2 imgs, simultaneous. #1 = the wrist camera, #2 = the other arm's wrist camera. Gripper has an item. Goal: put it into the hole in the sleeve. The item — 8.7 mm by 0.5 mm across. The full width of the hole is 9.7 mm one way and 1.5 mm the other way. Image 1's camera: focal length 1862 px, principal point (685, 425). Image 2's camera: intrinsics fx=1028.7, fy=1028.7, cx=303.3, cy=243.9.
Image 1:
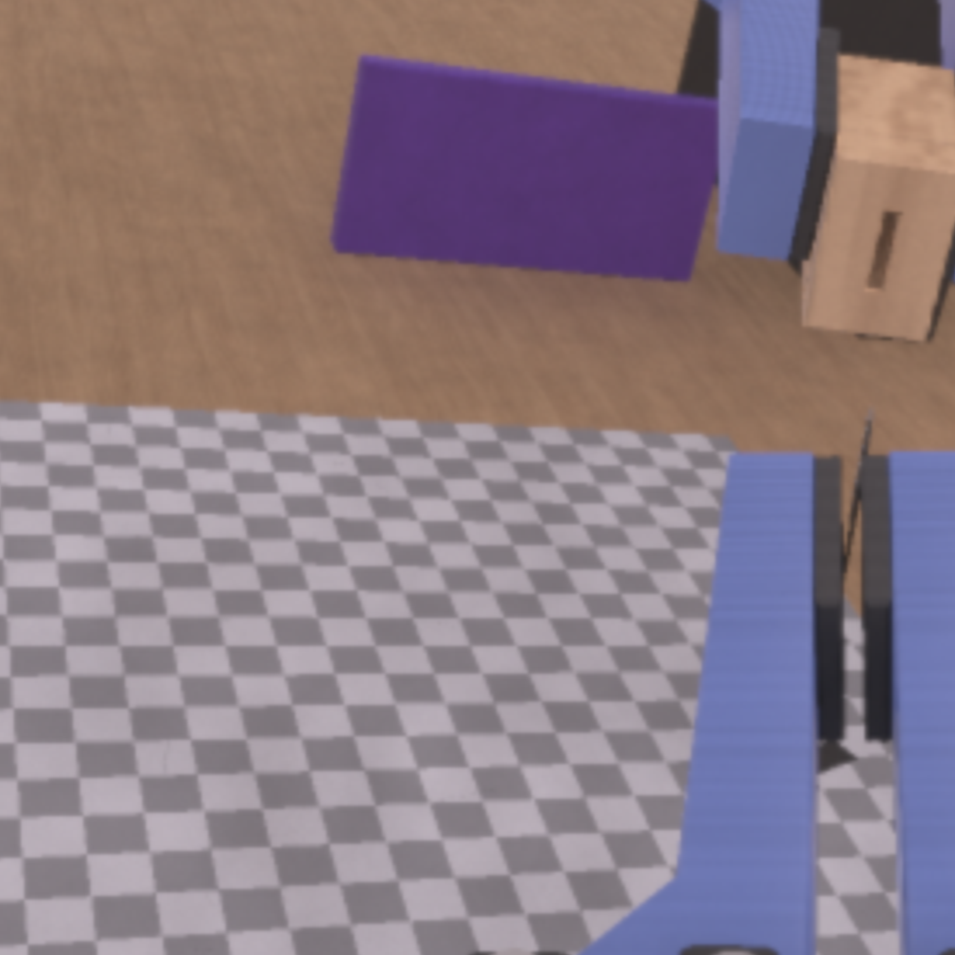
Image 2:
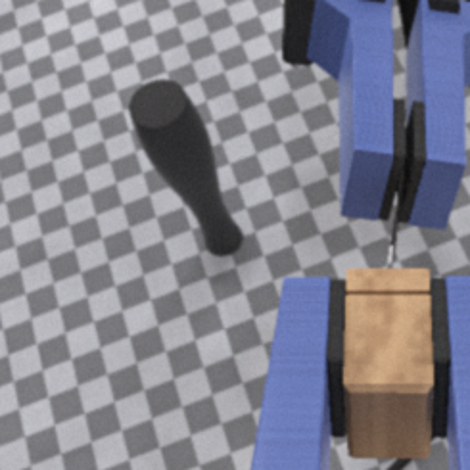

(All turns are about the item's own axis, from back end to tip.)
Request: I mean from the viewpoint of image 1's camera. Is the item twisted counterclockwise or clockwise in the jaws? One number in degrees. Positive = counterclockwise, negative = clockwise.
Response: -11

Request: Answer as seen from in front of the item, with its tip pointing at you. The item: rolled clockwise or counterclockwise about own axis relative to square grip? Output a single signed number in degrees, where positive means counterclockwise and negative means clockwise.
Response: 11

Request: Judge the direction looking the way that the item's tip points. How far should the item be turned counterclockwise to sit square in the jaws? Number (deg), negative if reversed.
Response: 11

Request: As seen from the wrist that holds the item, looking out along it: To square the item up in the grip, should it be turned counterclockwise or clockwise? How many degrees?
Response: 11° counterclockwise
